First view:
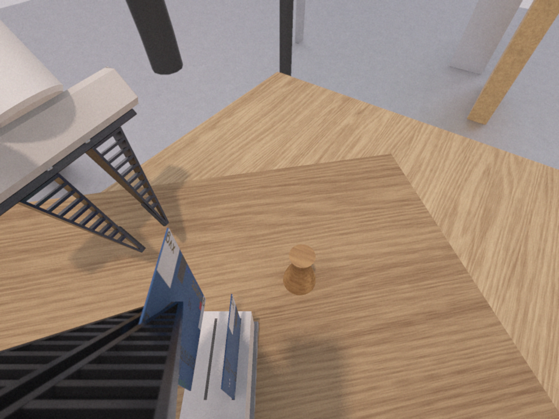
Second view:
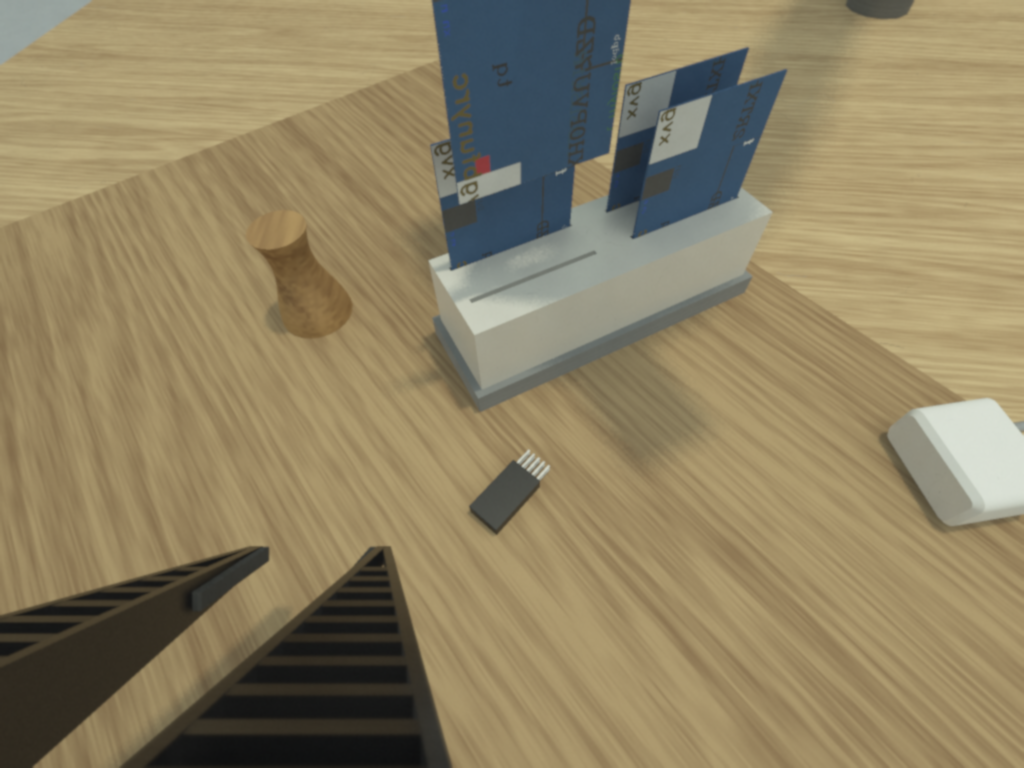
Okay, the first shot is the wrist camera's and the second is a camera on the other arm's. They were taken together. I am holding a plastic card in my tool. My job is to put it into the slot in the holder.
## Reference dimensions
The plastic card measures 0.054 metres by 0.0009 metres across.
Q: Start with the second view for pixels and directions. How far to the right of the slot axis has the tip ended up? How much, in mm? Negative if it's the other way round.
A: +0.1
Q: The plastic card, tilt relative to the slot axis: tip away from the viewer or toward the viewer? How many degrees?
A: 0°
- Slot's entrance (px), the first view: (211, 355)
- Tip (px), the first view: (198, 340)
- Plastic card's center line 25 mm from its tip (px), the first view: (188, 329)
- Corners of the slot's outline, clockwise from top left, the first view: (214, 318), (217, 318), (206, 399), (203, 399)
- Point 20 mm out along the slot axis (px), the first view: (205, 349)
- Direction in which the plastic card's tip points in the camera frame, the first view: [0.00, 0.62, 0.78]
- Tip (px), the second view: (536, 177)
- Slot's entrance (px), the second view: (535, 275)
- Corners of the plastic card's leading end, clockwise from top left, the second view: (462, 201), (604, 153), (605, 155), (463, 203)
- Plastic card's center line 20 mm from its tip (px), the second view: (537, 114)
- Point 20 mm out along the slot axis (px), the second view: (535, 234)
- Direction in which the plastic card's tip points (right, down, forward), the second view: [0.03, 0.56, 0.83]
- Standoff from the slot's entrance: 42.6 mm
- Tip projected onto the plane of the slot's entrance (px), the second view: (535, 275)
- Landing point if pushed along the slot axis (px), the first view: (211, 356)
